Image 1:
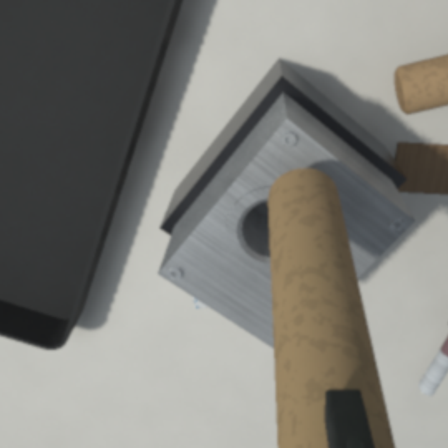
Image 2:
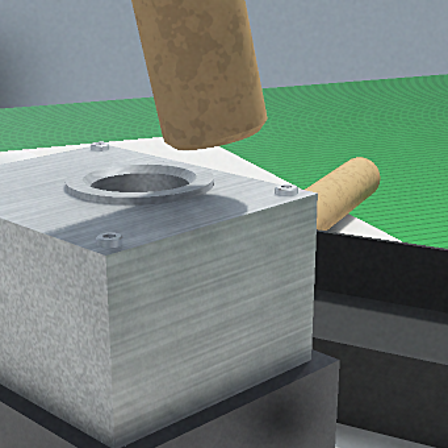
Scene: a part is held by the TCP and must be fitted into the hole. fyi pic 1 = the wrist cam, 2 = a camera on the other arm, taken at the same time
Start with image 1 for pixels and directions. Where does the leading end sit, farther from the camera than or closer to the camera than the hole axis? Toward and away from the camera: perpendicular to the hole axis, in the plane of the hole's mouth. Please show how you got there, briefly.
Image 1: leading end at (302, 194), hole at (273, 231)
Image 2: leading end at (216, 137), hole at (139, 177)
Let g be the gap along the axis, d the offset away from image 1's camera, and s the offset to the right in image 1
s ≈ 12.4 mm
In image 1 it looks -13.0 mm out along the axis: 0.45 g + 0.89 d - 0.06 s = -13.0
In image 2 it looks 9.0 mm out along the axis: 0.97 g + 0.02 d - 0.24 s = 9.0
Solving: g = 12.8 mm, d = -20.2 mm
=> Closer
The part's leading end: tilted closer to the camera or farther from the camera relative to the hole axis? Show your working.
Leading end at (302, 194)
50 mm back along its center line: (315, 292)
If it were straight, that would be at (313, 263)
The difference has a component of 30.5 px farther from the camera
At about 3.01 px/mm, that's 30.5 / 3.01 = 10.1 mm
Its tail end leans asin(10.1 / 50) = 12° that way, so its leading end points closer to the camera
=> Closer
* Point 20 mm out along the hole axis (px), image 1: (274, 255)
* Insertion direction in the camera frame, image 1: [-0.01, -0.42, 0.91]
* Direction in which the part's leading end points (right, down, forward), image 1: [-0.03, -0.59, 0.80]
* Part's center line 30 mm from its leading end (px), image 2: (190, 9)
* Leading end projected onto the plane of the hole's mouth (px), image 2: (217, 189)
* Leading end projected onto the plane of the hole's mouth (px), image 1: (300, 182)
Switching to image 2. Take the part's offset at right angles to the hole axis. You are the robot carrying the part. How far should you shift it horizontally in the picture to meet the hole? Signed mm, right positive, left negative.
-19.5 mm
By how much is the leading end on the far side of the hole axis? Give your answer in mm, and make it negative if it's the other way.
-13.6
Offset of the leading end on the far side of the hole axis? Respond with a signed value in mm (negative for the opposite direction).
-13.6
